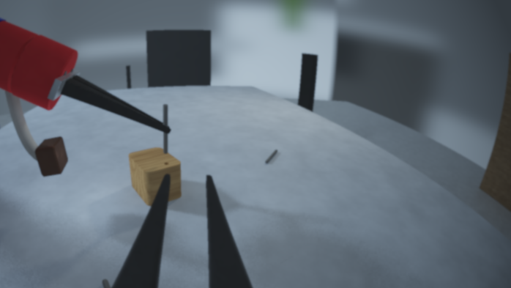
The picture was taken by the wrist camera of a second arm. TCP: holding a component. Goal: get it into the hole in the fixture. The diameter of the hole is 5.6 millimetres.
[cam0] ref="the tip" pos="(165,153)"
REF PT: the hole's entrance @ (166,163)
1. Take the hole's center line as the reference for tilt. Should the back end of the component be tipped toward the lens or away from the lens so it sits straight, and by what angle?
Away from the lens, 11°
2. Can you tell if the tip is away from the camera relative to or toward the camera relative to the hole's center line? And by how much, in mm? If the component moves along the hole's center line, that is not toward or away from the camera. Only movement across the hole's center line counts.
Can't tell exactly from this view: probably between 1.0 mm toward and 11.0 mm away. A closer look or another angle would help.
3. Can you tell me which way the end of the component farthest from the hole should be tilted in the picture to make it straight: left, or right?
Left
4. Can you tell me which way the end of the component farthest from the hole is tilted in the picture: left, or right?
Right
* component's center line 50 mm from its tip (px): (165,113)
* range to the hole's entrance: 29.0 cm
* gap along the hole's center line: 10.5 mm
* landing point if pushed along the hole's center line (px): (166,162)
